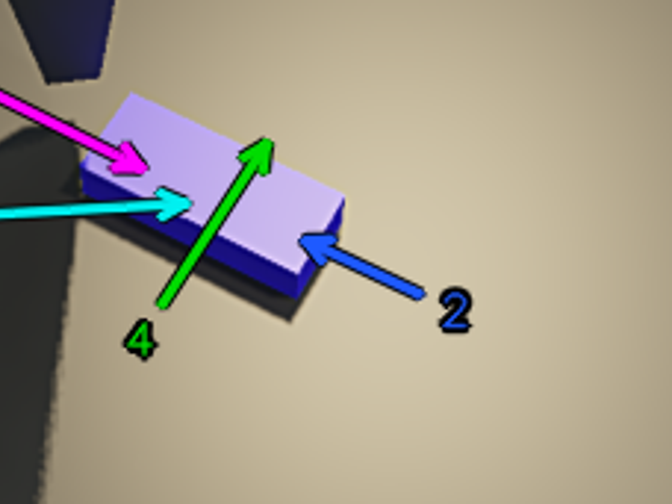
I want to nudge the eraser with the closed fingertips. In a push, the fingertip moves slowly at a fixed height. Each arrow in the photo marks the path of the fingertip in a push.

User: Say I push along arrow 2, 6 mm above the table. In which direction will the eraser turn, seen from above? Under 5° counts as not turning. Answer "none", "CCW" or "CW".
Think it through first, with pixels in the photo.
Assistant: The push goes from [419, 294] to [305, 240].
In the photo, it goes mostly left.
The center of mass is at [212, 194].
The push's line passes through the center of mass.
Pushing left, through the center of mass, slides it with almost no turn.
Answer: none
